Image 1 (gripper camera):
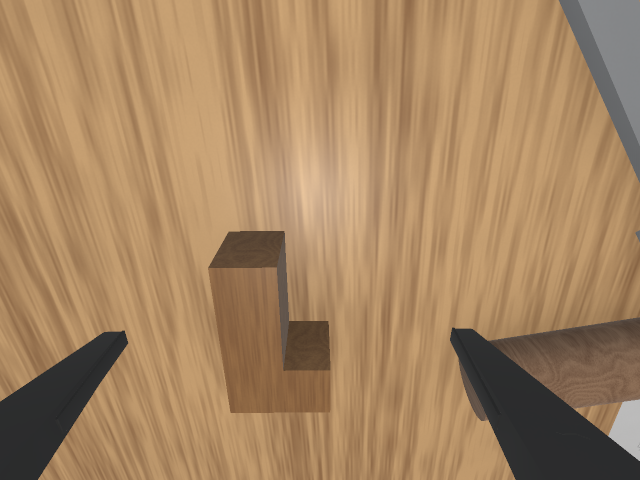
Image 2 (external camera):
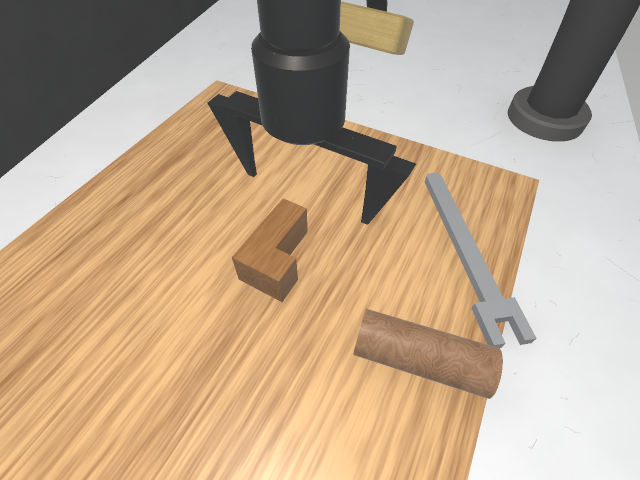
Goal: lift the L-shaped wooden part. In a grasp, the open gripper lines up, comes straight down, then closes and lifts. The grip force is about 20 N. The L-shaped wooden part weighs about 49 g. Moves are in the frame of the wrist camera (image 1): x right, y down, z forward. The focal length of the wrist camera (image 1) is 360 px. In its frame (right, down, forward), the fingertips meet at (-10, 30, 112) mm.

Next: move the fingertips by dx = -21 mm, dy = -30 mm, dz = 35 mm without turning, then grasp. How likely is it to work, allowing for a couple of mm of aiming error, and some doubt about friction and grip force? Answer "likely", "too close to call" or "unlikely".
unlikely

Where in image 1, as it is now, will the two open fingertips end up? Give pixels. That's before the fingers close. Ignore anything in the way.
(120, 241) and (367, 239)

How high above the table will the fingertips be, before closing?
16 mm
